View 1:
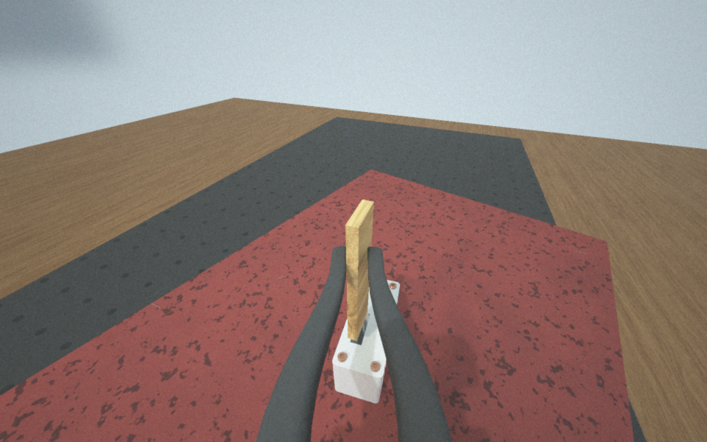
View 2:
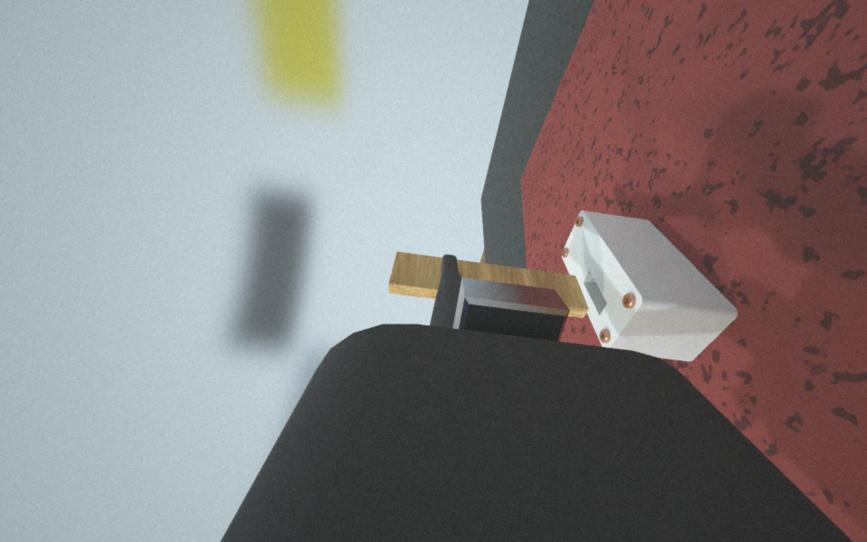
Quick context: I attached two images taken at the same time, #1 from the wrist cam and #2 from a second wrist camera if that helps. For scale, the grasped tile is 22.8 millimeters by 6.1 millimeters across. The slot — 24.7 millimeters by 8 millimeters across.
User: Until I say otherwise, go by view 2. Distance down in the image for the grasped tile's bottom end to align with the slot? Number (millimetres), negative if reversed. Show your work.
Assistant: Leading end at (579, 295), slot at (594, 292)
Gap along the axis ≈ 8.1 mm
Pushed straight in, it lands at (595, 297)
Its miss has a component of 5.6 px down in the image
Scale that way ≈ 2.04 px/mm
Offset = 5.6 / 2.04 = 2.7 mm
Answer: -2.7
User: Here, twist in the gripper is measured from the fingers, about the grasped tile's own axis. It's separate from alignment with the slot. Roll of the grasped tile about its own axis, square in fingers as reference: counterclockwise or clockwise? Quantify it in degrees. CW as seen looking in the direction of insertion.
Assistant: clockwise, 19°
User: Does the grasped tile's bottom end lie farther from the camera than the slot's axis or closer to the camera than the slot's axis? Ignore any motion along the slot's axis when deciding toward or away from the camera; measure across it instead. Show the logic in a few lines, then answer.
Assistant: View 2: leading end at (579, 295), slot at (594, 292)
View 1: leading end at (358, 324), slot at (360, 327)
Let g be the gap along the axis, d the offset away from view 2's camera, and s the offset downward in view 2
s ≈ 2.8 mm
In view 2 it looks 6.1 mm out along the axis: 0.88 g + 0.48 d = 6.1
In view 1 it looks 1.7 mm out along the axis: 0.53 g + 0.77 d - 0.35 s = 1.7
Solving: g = 8.1 mm, d = -2.1 mm
Answer: closer
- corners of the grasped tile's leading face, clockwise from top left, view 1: (359, 309), (367, 312), (356, 341), (347, 338)
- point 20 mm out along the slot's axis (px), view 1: (361, 310)
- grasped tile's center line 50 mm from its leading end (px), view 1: (359, 273)
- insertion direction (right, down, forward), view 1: [-0.02, 0.81, 0.59]
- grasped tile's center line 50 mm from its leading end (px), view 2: (478, 282)
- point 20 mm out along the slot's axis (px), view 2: (554, 286)
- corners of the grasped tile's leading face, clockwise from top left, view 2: (575, 275), (589, 309), (583, 318), (571, 284)
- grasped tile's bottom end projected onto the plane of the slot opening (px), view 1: (358, 331)
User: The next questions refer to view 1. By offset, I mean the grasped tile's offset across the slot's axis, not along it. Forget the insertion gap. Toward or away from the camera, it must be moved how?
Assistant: Away from the camera
